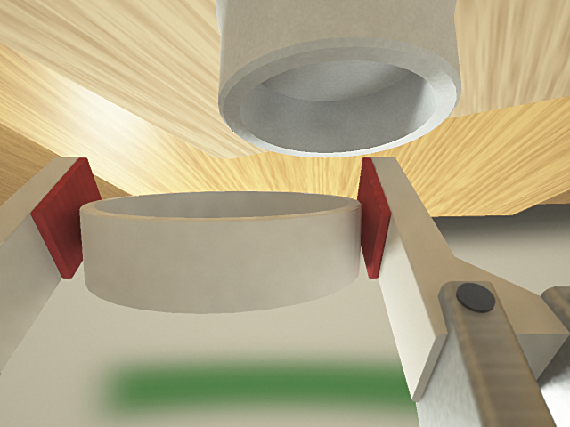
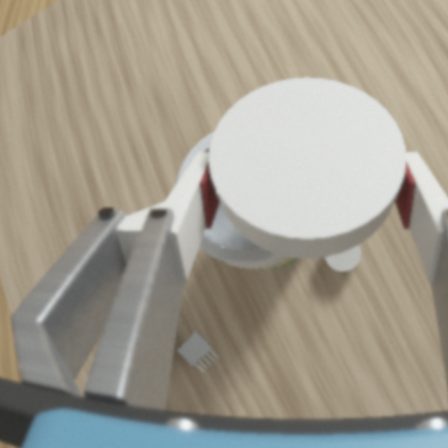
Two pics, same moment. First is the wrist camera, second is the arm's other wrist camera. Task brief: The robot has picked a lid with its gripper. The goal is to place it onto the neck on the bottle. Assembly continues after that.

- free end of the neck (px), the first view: (335, 117)
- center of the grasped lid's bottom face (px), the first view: (227, 200)
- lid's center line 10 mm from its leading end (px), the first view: (228, 243)
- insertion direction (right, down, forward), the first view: [0.00, -0.98, 0.22]
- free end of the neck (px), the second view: (241, 191)
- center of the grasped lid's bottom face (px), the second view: (307, 174)
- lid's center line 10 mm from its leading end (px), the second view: (307, 156)
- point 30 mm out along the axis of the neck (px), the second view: (227, 173)
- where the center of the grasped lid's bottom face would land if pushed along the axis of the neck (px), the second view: (307, 185)
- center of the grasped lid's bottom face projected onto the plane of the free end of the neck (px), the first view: (230, 121)
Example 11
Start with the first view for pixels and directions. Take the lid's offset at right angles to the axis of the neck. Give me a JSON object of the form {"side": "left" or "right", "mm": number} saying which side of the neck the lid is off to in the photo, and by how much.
{"side": "left", "mm": 25.0}
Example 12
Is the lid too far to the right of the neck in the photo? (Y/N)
N
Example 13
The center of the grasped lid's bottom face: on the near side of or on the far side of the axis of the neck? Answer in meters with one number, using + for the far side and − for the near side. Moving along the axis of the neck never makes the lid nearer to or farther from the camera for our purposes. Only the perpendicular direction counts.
+0.0023
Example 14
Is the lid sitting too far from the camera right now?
Yes
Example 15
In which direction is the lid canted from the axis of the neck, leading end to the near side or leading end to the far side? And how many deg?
near side, 20°
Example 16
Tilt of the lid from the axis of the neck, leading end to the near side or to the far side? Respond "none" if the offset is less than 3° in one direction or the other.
near side
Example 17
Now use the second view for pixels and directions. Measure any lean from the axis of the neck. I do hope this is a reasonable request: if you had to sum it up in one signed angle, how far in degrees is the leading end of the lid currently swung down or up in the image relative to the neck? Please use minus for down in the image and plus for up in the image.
-20°
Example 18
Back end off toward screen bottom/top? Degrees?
Toward screen top, 20°
